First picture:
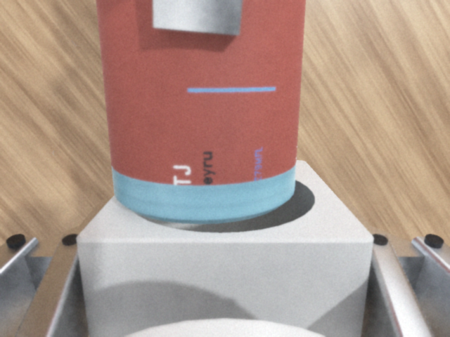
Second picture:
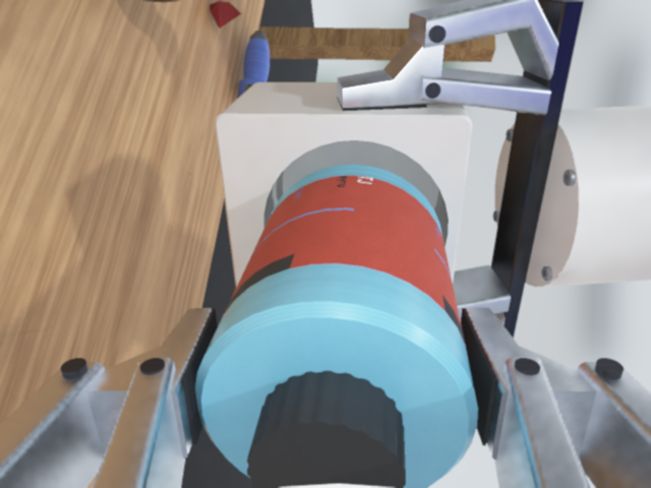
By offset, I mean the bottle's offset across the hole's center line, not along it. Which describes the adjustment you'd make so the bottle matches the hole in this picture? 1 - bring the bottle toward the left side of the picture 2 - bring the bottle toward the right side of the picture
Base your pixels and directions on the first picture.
2

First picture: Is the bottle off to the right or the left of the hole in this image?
The left
